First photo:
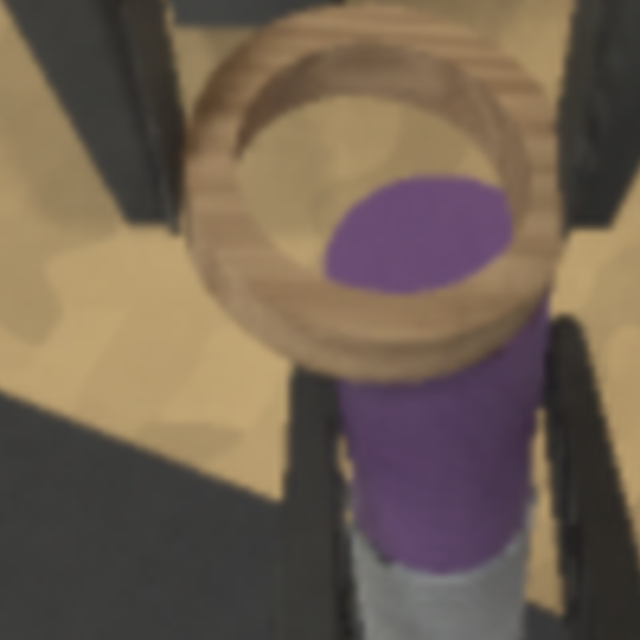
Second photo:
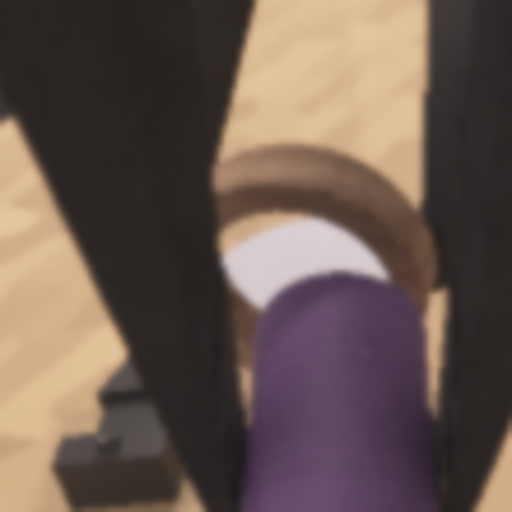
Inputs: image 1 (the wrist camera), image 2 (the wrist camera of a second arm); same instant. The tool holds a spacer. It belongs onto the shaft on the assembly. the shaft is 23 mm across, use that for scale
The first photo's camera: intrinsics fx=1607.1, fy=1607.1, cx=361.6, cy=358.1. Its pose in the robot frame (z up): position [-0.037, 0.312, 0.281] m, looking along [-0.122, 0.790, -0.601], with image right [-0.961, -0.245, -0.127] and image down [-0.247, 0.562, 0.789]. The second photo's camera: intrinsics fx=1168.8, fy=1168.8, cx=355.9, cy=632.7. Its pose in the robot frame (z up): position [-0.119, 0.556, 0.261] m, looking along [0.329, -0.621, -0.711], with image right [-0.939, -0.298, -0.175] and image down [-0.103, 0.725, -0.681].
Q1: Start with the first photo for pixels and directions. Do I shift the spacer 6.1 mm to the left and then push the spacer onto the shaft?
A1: Not yet. That move goes the wrong way. Tilt the spacer's back end 11° to the left, pivoting on its leading end. Shift the spacer 6.1 mm to the right. Then slide it straight on.
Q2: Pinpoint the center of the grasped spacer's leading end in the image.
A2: (371, 213)
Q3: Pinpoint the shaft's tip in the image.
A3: (437, 269)
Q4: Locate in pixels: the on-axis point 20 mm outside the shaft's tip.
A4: (435, 152)
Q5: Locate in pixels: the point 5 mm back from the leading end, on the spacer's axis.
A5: (379, 183)
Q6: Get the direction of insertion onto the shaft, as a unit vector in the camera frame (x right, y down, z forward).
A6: [0.05, 0.47, 0.88]
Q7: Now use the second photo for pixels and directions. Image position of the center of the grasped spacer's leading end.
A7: (297, 296)
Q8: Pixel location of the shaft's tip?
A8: (341, 341)
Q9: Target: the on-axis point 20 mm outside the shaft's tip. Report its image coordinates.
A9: (342, 245)
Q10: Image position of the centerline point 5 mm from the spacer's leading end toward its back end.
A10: (305, 272)
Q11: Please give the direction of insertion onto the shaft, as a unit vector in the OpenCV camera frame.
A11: [0.00, 0.83, -0.56]
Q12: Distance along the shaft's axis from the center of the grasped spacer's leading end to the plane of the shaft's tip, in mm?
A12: 9.9 mm
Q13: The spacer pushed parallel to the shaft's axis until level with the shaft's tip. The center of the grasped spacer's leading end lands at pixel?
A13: (295, 345)
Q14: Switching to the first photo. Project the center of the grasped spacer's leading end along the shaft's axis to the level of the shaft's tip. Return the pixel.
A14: (375, 268)
